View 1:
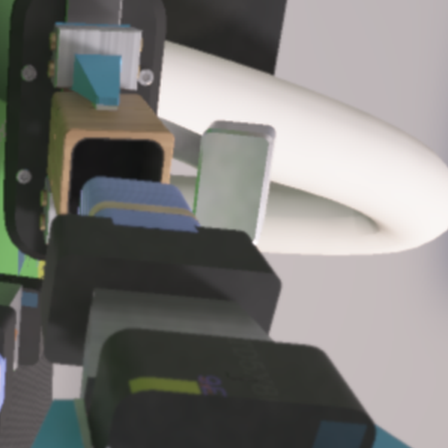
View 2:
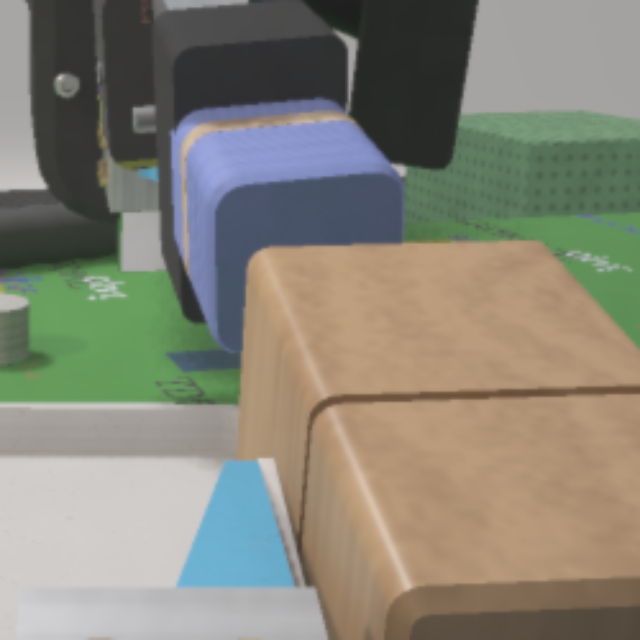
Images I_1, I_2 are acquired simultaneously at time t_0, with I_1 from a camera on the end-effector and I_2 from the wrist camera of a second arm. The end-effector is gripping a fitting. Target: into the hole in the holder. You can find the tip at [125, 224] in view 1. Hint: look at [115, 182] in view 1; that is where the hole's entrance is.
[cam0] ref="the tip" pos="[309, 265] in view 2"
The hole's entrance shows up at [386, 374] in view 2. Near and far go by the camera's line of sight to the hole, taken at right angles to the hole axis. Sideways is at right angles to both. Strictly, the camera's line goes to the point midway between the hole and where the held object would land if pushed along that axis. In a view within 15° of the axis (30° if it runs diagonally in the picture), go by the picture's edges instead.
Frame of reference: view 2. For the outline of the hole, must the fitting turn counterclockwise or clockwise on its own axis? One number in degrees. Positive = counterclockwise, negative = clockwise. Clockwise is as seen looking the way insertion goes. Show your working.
Across its tip, its midline runs from [215, 274] to [401, 256]
Matched to the hole, that would run from [215, 269] to [401, 261]
So it's rolled about 4° clockwise
Answer: 4

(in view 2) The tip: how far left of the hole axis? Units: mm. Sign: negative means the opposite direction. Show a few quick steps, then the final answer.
Tip at [309, 265], hole at [386, 374]
Gap along the axis ≈ 24.2 mm
Pushed straight in, it lands at [369, 385]
Its miss has a component of 20.0 px left
Scale that way ≈ 11.16 px/mm
Offset = 20.0 / 11.16 = 1.8 mm
Answer: 1.8

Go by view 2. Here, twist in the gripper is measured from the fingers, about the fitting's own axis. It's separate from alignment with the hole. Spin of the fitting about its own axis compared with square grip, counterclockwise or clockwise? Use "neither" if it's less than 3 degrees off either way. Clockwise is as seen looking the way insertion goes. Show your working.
Across its tip, its midline runs from [215, 274] to [401, 256]
Square in the fingers, that would run from [215, 269] to [401, 261]
So it's rolled about 4° clockwise
Answer: clockwise

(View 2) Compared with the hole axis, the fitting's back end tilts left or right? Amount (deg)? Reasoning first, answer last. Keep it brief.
Tip at [309, 265]
50 mm back along its center line: [219, 112]
If it were straight, that would be at [230, 108]
The difference has a component of 12.1 px left
At about 6.99 px/mm, that's 12.1 / 6.99 = 1.7 mm
Its back end leans asin(1.7 / 50) = 2° that way, so its tip points right
Answer: left, 2 degrees

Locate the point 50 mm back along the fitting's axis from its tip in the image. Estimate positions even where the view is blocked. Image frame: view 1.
[172, 354]

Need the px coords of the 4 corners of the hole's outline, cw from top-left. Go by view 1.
[74, 138], [164, 141], [154, 225], [68, 222]

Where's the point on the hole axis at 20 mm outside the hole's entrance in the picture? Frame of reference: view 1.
[128, 212]

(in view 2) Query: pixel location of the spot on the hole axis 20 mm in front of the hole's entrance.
[332, 273]

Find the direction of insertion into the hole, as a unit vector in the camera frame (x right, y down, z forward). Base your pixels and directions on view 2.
[0.06, 0.39, -0.92]

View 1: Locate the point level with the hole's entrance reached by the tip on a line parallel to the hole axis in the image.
[110, 188]

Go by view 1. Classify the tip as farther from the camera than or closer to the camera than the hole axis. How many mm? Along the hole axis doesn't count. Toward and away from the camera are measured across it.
farther, 0.8 mm
